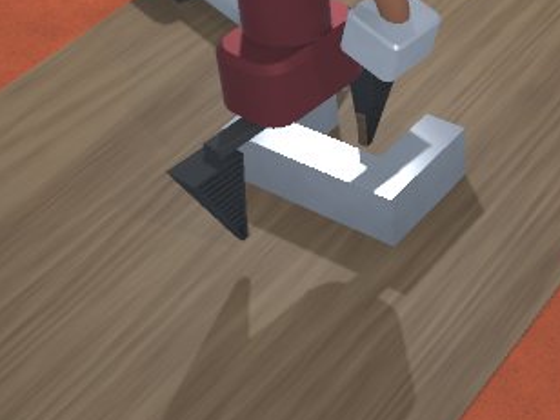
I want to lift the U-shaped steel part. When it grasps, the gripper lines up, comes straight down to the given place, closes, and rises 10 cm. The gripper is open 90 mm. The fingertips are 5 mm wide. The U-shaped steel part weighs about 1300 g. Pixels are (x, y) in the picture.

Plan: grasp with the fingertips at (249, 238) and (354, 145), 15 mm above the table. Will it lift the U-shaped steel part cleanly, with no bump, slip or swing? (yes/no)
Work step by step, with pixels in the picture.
Way in: clear.
The fingers overlap it by 17 mm from their tips.
Width at the pads: 24 mm
Once gripped, the pads press on it head-on.
Weight: about 1300 g
Center of mass: (337, 158), 16 mm horizontally from the middle of where it's gripped
The pads can hold that.
Answer: yes
